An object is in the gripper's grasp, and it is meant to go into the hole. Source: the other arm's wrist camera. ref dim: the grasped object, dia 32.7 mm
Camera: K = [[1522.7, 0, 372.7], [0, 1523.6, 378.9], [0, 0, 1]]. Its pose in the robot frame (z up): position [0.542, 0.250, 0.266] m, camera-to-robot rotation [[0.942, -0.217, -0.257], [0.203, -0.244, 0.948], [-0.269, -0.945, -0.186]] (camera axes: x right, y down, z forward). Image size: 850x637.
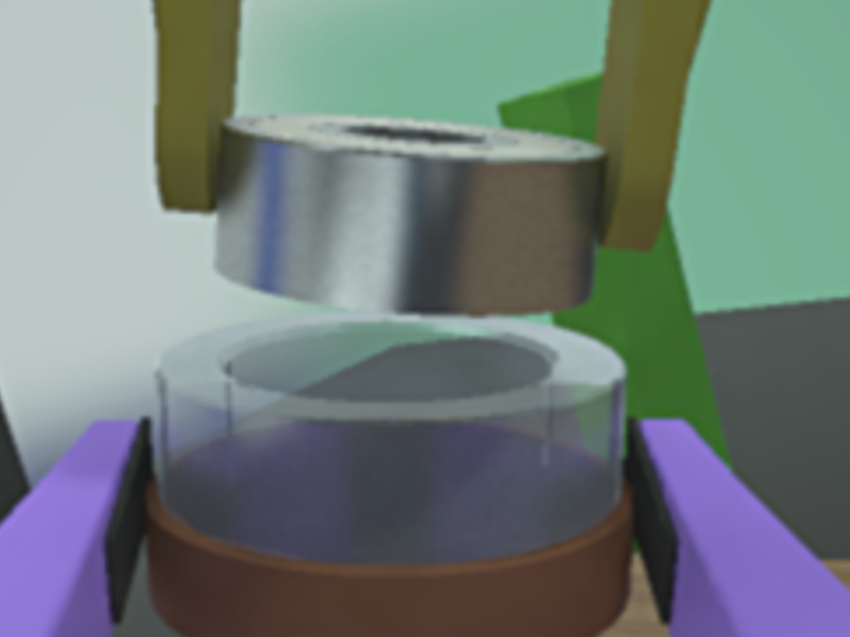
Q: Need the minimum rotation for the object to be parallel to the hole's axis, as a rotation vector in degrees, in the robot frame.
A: [1, -4, 0]

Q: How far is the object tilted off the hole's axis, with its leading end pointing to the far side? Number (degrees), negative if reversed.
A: 0

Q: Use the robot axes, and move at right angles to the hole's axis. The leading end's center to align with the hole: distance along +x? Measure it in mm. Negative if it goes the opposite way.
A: -4.7

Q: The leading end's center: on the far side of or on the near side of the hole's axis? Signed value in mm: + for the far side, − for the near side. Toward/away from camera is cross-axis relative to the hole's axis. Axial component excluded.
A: -19.5

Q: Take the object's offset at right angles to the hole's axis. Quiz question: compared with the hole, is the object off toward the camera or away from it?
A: Toward it

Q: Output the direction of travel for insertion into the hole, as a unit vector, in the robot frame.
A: [-0.27, 0.00, -0.96]

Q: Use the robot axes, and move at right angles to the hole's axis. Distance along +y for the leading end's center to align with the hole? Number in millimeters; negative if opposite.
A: 18.9

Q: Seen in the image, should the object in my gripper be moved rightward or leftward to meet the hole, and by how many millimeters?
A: Leftward, 1.2 mm
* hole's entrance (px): [389, 357]
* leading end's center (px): [402, 276]
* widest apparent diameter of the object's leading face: 379 px
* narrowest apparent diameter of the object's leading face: 69 px
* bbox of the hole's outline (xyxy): [225, 322, 553, 400]
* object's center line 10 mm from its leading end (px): [412, 160]
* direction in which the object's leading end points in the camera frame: [-0.07, 0.97, 0.25]
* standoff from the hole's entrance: 12.0 mm
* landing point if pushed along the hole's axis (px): [402, 409]
